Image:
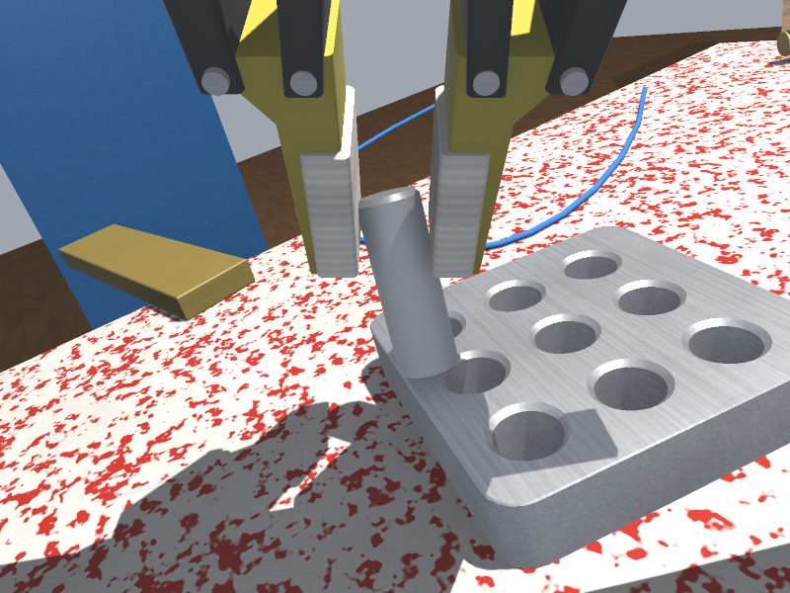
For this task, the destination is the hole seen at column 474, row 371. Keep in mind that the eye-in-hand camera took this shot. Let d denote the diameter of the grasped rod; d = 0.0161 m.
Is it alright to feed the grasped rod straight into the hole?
Not yet. Tilt the grasped rod's back end 12.5° closer to the camera, pivoting on its tip. Move the grasped rod 11.3 mm right and 0.6 mm farther from the camera. Then guide it straight in.

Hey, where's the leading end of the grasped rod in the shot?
(429,369)

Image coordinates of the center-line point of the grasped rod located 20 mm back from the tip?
(412,298)

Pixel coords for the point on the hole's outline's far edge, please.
(469,354)

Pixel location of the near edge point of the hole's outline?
(479,389)

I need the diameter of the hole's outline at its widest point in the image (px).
62

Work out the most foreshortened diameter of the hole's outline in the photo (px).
36

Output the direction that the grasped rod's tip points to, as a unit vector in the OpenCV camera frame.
[0.24, 0.94, 0.26]

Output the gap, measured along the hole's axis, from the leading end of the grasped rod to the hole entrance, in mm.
4.2

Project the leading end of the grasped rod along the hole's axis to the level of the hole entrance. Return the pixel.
(433,382)
